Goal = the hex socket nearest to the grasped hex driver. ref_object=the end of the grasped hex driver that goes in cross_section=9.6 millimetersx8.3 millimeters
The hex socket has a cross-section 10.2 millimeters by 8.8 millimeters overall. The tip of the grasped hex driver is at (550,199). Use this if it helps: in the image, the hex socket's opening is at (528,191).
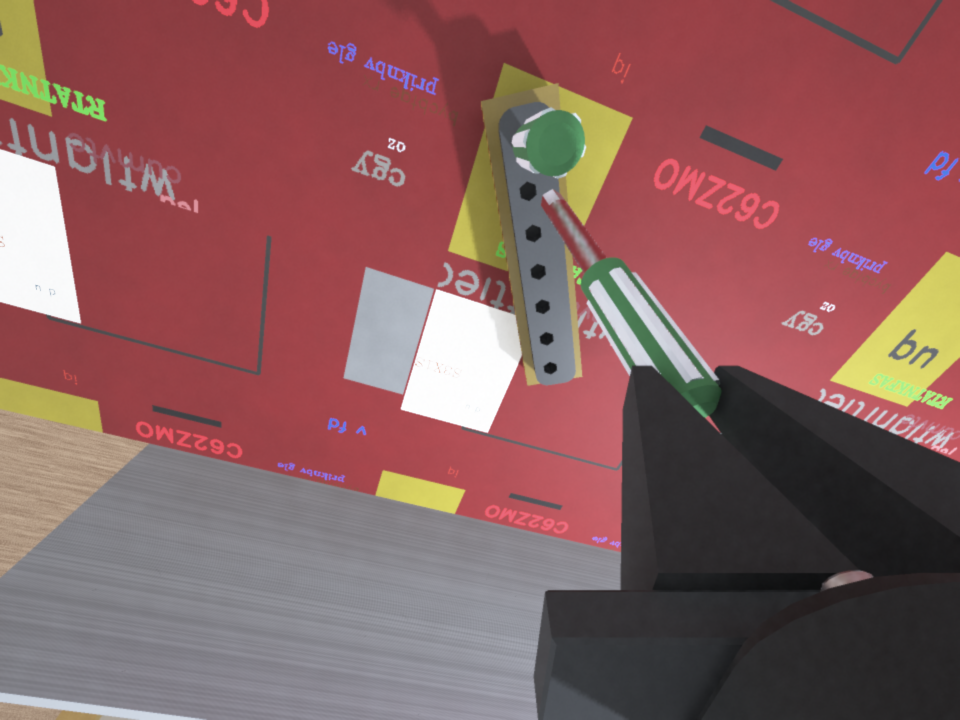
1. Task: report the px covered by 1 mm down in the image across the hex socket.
2.0
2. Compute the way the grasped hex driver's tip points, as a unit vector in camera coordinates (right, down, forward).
[-0.21, -0.74, 0.64]
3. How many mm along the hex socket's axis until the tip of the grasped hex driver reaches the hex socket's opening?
Unclear when looking along the axis: about 34 to 58 mm. A side view would settle it.
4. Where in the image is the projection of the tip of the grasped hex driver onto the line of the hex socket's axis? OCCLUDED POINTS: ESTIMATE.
(538,201)
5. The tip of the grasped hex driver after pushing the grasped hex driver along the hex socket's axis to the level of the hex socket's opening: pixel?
(537,189)
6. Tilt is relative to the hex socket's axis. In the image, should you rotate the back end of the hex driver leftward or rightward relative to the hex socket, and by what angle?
Leftward, 12°
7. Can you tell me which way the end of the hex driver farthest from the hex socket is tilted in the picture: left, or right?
Right
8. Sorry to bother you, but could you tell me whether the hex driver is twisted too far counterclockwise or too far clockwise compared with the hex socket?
Clockwise
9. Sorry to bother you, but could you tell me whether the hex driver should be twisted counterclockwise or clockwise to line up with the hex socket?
Counterclockwise
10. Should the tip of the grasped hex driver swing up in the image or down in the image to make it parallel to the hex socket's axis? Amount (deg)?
Down, 20°
